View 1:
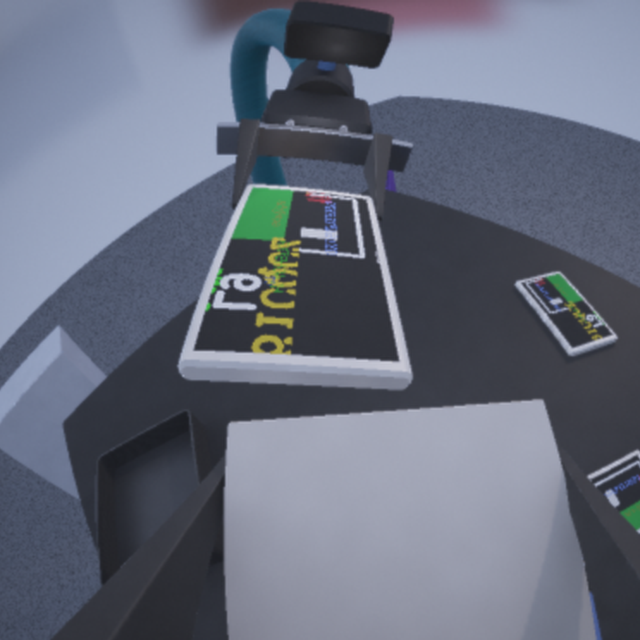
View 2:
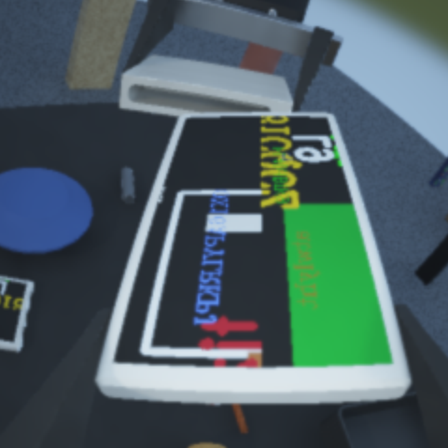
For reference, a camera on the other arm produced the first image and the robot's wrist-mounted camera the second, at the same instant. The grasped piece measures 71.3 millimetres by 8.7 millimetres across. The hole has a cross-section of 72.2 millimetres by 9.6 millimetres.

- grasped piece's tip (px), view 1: (296, 378)
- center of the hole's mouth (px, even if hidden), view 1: (399, 423)
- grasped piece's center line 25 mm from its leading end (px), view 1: (298, 321)
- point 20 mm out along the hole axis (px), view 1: (391, 363)
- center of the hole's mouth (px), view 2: (198, 102)
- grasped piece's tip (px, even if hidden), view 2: (256, 119)
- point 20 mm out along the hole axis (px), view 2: (193, 113)
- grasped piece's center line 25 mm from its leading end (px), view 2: (256, 145)
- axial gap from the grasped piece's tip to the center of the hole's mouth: 16.2 mm
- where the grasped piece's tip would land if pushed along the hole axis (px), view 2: (256, 110)
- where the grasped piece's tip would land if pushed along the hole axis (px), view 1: (295, 429)
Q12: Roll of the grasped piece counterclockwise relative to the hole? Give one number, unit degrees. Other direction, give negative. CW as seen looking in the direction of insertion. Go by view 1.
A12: +12
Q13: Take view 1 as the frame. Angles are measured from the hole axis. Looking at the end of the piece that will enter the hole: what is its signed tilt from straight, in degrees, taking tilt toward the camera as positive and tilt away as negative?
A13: 9°
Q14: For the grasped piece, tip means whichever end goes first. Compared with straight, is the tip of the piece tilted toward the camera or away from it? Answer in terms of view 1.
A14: The tip is tilted 9° toward the camera.
